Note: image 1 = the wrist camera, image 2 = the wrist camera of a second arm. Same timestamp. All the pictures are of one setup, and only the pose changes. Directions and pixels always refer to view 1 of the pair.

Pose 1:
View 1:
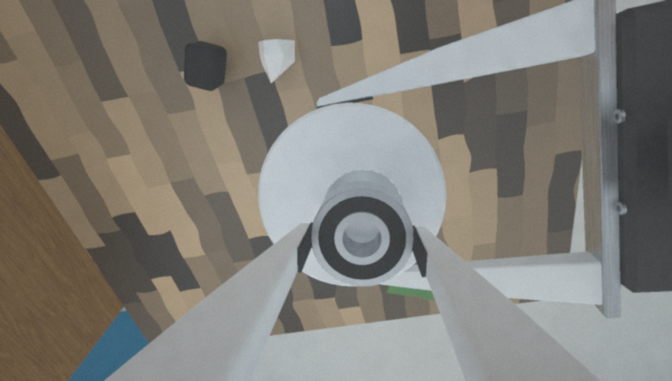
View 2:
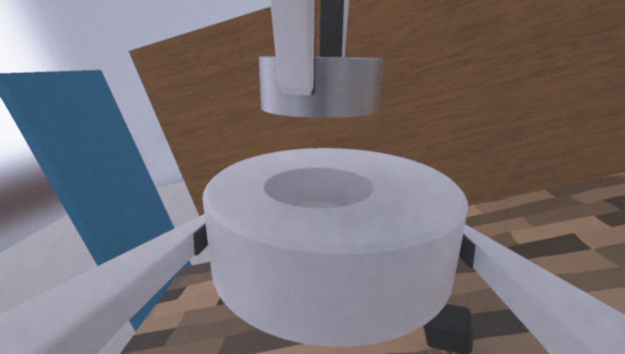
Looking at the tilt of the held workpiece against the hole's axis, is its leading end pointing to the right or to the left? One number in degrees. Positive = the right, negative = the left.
0

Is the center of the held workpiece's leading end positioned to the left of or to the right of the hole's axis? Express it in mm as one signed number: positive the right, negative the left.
0

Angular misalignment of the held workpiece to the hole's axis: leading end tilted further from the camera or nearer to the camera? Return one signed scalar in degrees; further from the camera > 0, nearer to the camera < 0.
0

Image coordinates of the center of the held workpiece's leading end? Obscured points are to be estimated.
(362, 226)

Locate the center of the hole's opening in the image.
(362, 209)

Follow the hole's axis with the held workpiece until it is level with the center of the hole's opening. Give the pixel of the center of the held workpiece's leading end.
(362, 209)

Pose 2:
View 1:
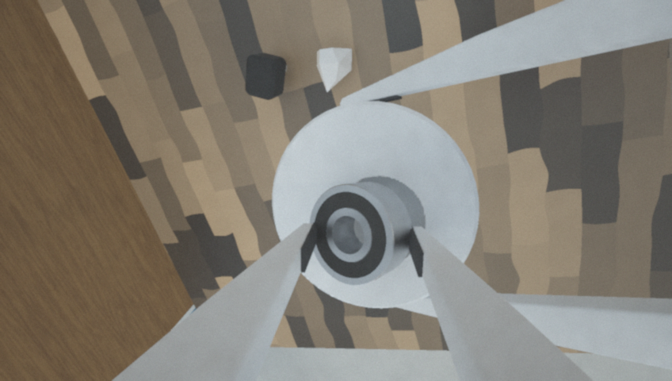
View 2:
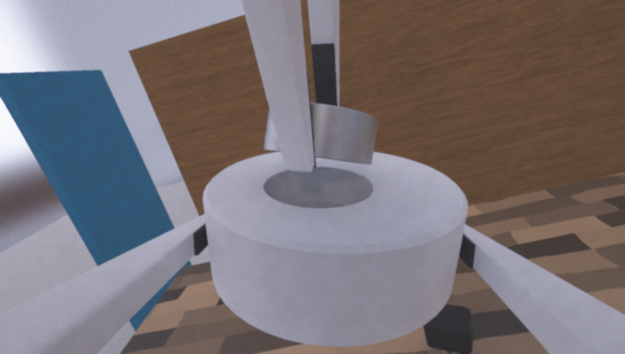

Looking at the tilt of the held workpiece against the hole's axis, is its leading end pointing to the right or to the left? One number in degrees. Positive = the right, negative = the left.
18

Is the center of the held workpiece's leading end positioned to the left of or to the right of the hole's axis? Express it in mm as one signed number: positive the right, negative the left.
-2

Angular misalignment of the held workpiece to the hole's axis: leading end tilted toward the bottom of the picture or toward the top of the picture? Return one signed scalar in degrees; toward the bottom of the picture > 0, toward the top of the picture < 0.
4

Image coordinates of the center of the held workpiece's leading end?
(368, 228)

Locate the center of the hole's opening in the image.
(379, 220)

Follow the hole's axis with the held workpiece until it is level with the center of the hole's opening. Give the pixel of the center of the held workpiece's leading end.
(373, 222)

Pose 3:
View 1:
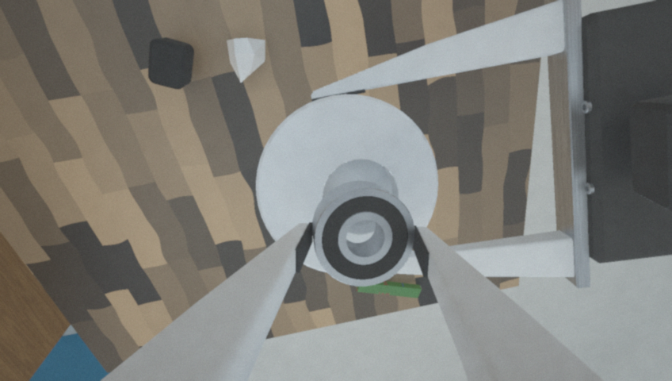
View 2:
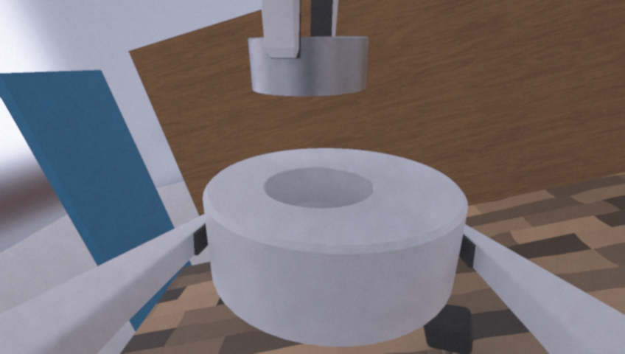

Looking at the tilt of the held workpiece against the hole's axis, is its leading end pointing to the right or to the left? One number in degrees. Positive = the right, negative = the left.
-3

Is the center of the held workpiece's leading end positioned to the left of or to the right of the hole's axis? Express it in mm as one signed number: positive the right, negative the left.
-4

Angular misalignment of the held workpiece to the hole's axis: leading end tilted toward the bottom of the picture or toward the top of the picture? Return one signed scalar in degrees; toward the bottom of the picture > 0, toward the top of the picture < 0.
-1

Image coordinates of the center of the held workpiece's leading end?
(358, 226)

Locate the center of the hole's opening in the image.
(360, 197)

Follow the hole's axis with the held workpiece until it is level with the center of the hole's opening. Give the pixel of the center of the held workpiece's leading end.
(350, 207)
